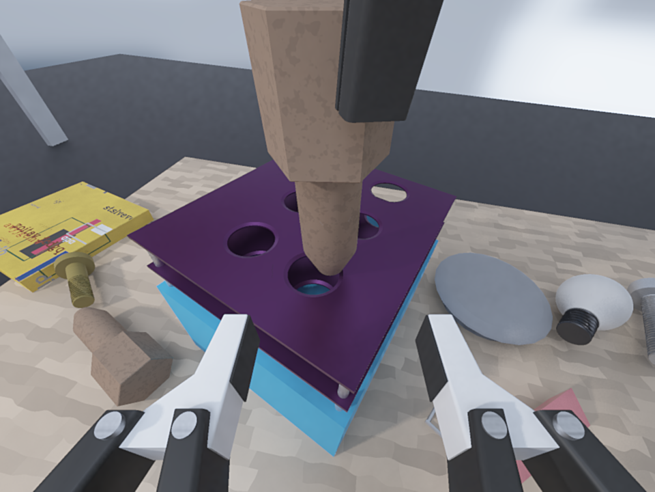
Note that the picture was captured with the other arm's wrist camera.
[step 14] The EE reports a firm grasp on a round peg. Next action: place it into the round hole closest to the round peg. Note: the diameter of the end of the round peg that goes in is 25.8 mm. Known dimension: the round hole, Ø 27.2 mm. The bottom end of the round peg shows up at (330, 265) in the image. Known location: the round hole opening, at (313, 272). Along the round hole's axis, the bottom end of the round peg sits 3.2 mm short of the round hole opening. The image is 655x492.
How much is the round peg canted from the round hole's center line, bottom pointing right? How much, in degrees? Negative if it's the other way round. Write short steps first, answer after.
Bottom at (330, 265)
50 mm back along its center line: (328, 181)
If it were straight, that would be at (337, 179)
The difference has a component of 8.2 px left
At about 2.58 px/mm, that's 8.2 / 2.58 = 3.2 mm
Its tail end leans asin(3.2 / 50) = 4° that way, so its bottom points right
Answer: 4

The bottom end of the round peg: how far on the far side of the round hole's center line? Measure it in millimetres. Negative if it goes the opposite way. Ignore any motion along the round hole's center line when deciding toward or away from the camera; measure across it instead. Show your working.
Bottom at (330, 265), round hole at (313, 272)
Gap along the axis ≈ 3.2 mm
Pushed straight in, it lands at (330, 269)
Its miss has a component of 3.7 px farther from the camera
Scale that way ≈ 1.44 px/mm
Offset = 3.7 / 1.44 = 2.6 mm
Answer: 2.6

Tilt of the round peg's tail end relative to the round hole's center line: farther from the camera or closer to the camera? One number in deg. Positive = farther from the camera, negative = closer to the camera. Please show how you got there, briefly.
If it were straight, the round peg would be seen about 42° from end-on
It's seen about 40° from end-on
Its tail end leans 42 - 40 = 2° closer to the camera, so its bottom points farther from the camera
Answer: -2

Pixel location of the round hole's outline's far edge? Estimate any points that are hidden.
(315, 253)

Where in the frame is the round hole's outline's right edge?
(339, 273)

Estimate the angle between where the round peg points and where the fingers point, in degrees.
5

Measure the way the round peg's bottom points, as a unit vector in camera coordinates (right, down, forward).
[0.00, 0.69, 0.72]

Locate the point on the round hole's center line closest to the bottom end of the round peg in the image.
(313, 268)
